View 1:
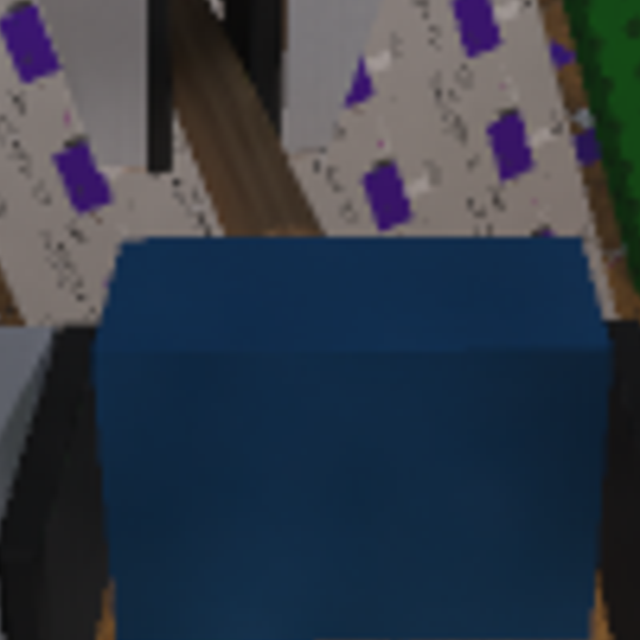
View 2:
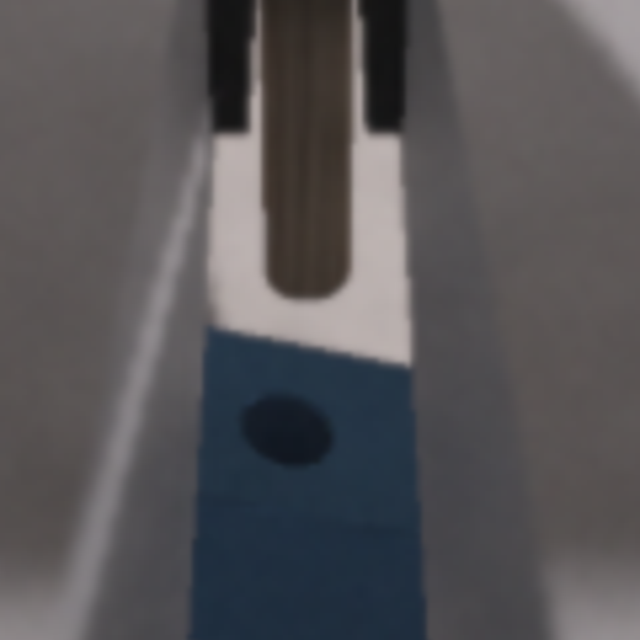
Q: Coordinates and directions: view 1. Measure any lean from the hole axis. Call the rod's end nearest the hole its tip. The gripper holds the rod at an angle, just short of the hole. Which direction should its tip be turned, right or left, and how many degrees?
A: Left, 15 degrees
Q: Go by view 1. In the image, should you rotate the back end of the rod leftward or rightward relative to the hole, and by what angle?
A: Rightward, 15°
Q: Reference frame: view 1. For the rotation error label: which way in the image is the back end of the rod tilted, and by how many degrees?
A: Left, 15°
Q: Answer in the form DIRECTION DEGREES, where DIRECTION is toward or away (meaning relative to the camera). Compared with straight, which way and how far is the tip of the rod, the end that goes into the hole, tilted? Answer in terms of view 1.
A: away 6
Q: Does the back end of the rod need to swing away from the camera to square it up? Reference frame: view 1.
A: Yes
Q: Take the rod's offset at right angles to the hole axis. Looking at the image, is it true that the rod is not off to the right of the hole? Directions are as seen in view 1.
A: Yes
